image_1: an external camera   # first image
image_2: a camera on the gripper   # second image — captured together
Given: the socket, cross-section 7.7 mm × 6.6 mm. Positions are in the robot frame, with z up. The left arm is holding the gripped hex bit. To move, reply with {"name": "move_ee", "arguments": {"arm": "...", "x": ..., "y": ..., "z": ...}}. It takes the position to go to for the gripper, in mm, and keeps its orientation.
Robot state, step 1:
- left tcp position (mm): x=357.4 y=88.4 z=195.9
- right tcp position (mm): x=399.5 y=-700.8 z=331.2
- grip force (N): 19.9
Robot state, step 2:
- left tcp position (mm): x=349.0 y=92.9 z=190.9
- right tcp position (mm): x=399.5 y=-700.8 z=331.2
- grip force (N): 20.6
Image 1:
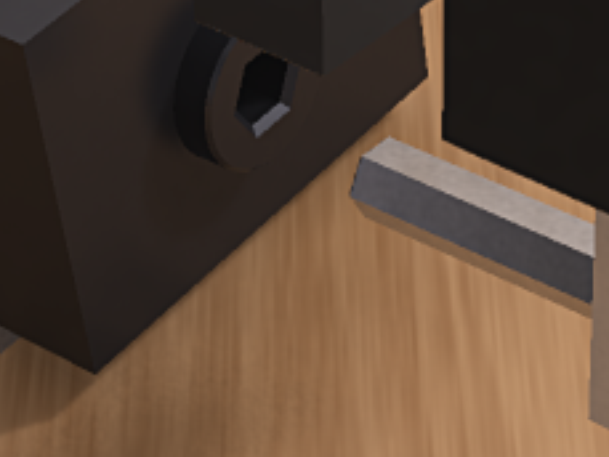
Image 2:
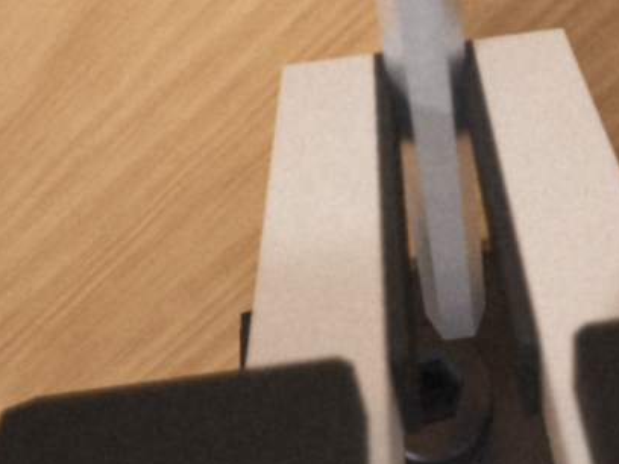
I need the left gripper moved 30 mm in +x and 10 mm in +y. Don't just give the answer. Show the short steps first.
Now at x=349.0 y=92.9 z=190.9
Move by x=30.0 y=10.0 z=0.0
x: 349.0 + 30.0 = 379.0
y: 92.9 + 10.0 = 102.9
z: 190.9 + 0.0 = 190.9
So: {"name": "move_ee", "arguments": {"arm": "left", "x": 379.0, "y": 102.9, "z": 190.9}}
